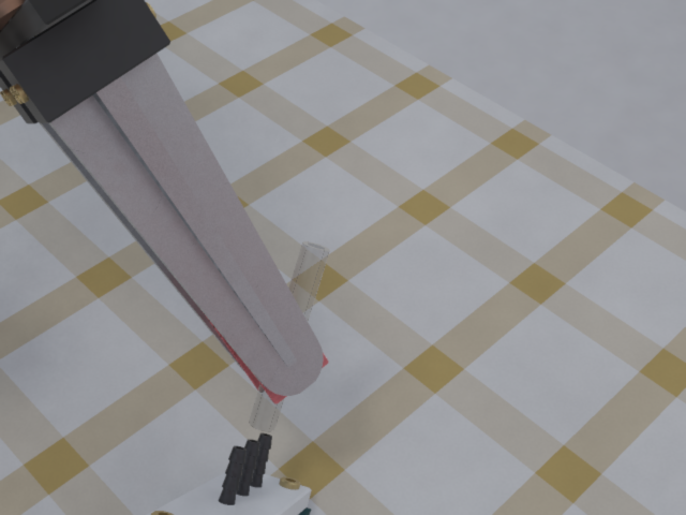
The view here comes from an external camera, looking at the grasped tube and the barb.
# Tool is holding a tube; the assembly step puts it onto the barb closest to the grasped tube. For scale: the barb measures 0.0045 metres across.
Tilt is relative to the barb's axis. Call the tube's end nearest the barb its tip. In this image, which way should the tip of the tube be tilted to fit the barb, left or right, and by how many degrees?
Right, 3 degrees
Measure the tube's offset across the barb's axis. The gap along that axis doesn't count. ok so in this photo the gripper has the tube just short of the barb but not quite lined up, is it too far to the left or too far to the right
too far to the left
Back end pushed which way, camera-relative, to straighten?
Away from the camera.
